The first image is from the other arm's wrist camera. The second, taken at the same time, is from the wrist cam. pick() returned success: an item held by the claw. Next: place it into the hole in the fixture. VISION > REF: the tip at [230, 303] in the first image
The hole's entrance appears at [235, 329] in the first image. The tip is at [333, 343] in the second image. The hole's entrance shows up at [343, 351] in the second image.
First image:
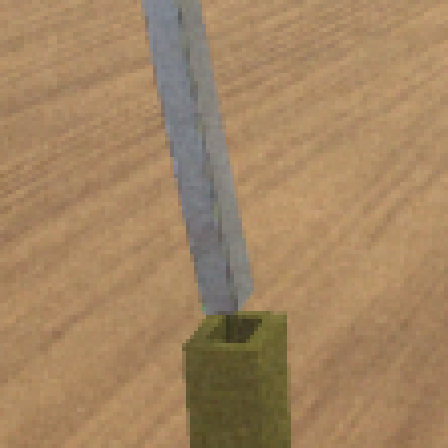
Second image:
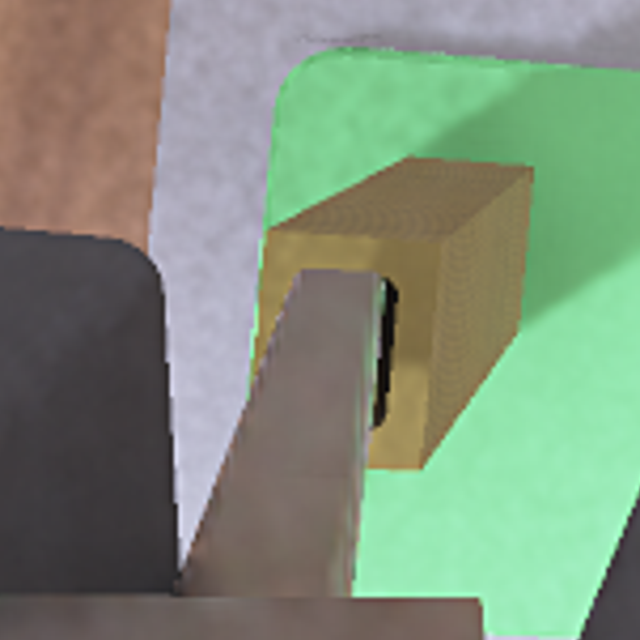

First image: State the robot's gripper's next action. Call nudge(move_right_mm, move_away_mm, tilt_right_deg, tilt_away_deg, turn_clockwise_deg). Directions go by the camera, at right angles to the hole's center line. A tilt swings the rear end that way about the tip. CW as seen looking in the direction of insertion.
nudge(0.4, 1.0, 9, -3, 0)

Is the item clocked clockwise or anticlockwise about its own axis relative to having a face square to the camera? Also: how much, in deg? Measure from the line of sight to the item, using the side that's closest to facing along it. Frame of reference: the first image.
Unclear from this view: somewhere between 44° clockwise and 15° clockwise. A closer look or another angle would help.
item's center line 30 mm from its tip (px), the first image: [177, 35]
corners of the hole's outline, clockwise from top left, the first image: [224, 314], [265, 317], [246, 344], [204, 340]
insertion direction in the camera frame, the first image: [-0.02, 0.95, 0.32]
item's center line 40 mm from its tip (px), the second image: [282, 573]
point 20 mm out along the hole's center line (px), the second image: [246, 438]
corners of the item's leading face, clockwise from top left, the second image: [294, 266], [386, 271], [372, 418], [280, 416]
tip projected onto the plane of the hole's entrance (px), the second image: [347, 331]
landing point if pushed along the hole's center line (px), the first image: [231, 332]
